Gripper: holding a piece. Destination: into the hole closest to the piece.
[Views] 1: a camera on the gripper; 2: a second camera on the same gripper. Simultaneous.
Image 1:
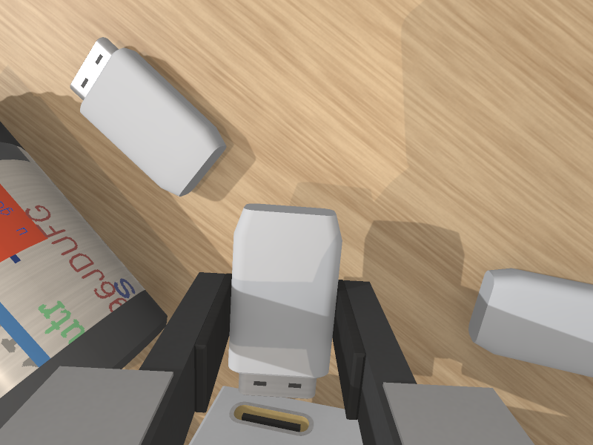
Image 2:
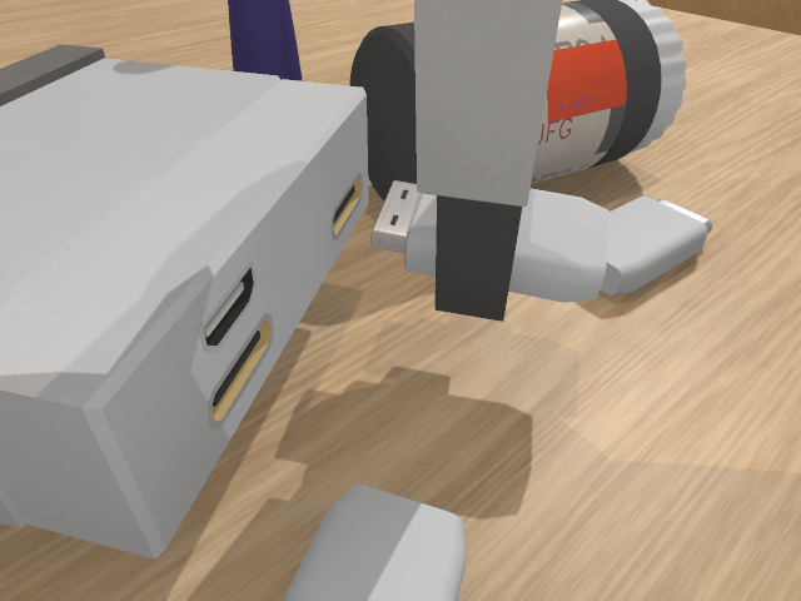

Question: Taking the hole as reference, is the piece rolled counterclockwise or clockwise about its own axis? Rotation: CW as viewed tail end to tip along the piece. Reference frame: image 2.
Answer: counterclockwise

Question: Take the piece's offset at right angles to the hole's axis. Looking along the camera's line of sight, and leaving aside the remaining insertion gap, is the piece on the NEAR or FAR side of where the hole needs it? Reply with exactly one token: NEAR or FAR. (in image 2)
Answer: NEAR

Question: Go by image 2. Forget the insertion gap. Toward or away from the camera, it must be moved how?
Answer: Away from the camera

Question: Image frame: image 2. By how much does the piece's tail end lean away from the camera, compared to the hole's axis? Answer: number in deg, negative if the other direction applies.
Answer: 1.4

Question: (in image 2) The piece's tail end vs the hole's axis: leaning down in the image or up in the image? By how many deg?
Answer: down, 2.6 degrees

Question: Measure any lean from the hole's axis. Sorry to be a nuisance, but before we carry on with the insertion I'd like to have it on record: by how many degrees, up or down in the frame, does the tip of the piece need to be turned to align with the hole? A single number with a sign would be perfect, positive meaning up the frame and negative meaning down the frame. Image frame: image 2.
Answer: -2.6°
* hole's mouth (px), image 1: (271, 418)
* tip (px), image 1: (276, 391)
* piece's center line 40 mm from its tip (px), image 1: (288, 239)
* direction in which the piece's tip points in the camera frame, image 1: [-0.08, 0.97, 0.21]
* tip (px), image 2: (383, 212)
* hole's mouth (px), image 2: (348, 205)
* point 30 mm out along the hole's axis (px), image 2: (481, 223)
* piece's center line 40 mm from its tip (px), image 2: (567, 247)
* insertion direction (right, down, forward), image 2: [-0.97, -0.16, 0.18]
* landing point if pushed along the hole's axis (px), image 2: (346, 207)
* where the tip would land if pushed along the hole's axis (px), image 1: (275, 418)
